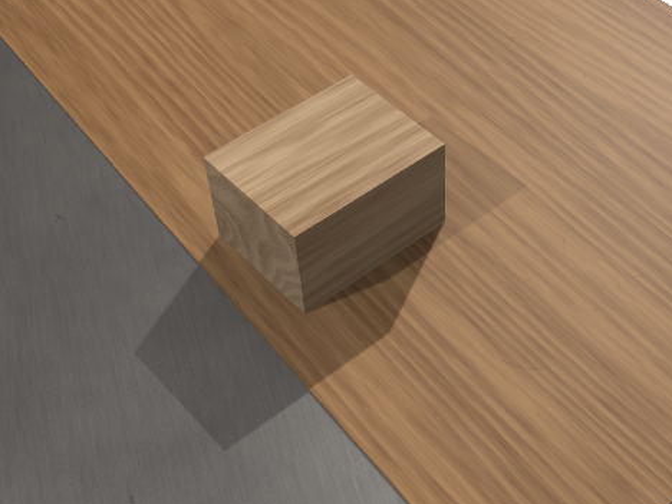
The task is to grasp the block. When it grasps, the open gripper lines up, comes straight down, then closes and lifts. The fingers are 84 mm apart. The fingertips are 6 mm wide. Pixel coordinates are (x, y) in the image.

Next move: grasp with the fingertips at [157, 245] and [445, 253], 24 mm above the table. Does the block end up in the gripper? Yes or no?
No
